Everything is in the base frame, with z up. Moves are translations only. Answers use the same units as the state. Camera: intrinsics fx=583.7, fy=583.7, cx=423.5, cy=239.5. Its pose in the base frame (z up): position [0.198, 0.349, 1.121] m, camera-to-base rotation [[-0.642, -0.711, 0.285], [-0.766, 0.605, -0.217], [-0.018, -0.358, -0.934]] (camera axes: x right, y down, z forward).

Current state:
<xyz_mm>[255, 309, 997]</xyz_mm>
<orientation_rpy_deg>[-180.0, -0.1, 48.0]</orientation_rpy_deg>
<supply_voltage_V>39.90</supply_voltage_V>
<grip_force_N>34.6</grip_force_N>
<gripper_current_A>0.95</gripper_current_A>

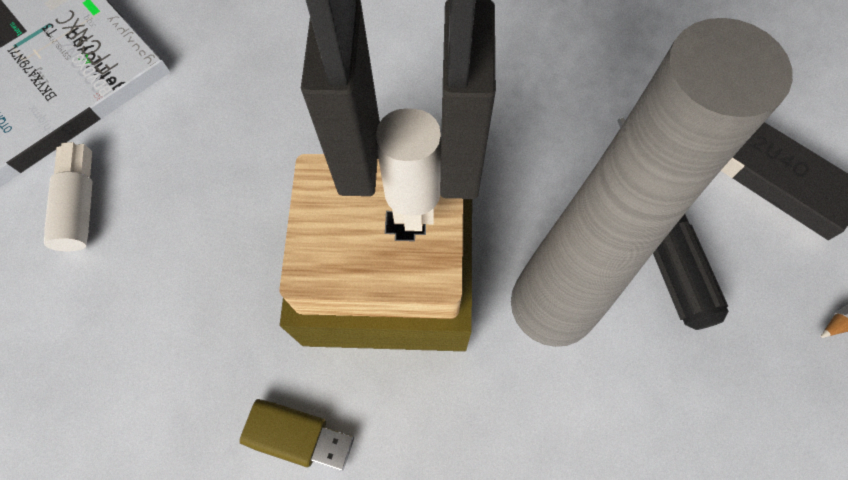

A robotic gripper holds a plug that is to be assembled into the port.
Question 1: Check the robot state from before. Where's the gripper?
[255, 309, 997]
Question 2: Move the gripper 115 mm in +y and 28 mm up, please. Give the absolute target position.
[255, 424, 1025]
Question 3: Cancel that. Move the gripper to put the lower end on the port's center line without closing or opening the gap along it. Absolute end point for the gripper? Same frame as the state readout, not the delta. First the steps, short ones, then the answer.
Now at [255, 309, 997]
Move by [3, 1, 0]
x: 255 + 3 = 258
y: 309 + 1 = 310
z: 997 + 0 = 997
Answer: [258, 310, 997]
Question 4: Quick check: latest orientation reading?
[-180.0, -0.1, 48.0]
